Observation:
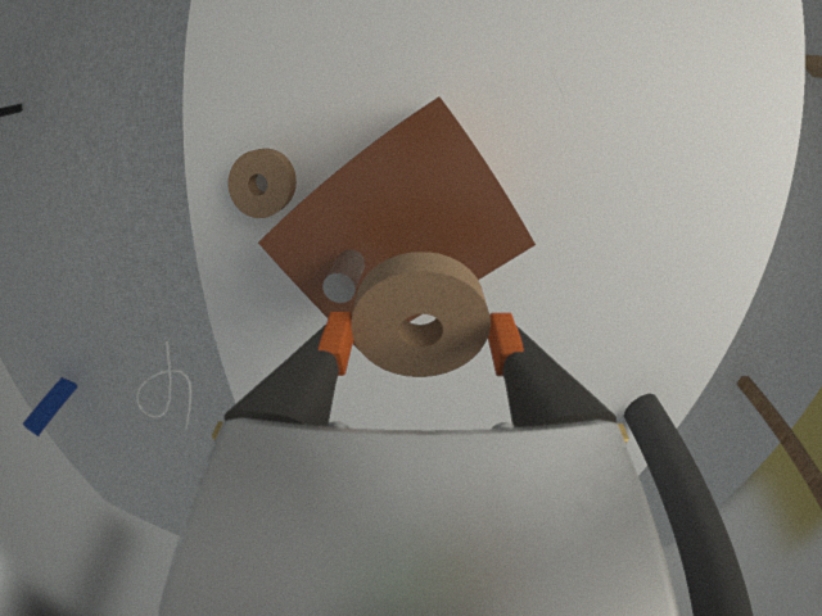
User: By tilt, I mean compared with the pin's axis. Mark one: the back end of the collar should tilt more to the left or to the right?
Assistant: left
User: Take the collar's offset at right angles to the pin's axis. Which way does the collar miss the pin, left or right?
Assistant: right
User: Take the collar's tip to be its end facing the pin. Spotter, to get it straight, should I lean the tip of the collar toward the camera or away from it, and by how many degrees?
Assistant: Away from the camera, 7°
